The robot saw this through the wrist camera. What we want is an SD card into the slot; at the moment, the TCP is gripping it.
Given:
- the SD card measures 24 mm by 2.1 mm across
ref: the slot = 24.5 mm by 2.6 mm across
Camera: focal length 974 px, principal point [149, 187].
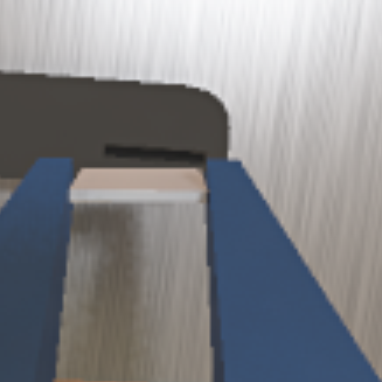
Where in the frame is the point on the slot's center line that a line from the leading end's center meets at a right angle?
[167, 171]
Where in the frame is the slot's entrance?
[155, 154]
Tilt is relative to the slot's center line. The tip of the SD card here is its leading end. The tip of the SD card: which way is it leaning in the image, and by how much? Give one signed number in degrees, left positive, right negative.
-4.1°
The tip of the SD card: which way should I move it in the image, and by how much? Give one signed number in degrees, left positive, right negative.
4.1°
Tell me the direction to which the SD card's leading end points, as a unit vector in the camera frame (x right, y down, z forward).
[0.01, -0.14, 0.99]
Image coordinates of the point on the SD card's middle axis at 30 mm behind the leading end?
[138, 194]
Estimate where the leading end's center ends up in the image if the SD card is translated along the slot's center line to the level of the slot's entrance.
[133, 156]
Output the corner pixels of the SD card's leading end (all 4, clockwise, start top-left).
[82, 167], [200, 169], [199, 179], [82, 177]
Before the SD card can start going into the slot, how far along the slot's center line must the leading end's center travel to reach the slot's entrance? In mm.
Hard to tell from nearly end-on: about 27 to 52 mm. A look from the side would help.
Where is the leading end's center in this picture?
[141, 173]
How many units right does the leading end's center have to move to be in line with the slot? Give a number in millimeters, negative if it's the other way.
5.4
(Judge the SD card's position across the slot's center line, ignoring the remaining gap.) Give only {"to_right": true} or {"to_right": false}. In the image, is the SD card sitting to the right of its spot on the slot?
{"to_right": false}
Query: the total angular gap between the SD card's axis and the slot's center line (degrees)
4.1 degrees
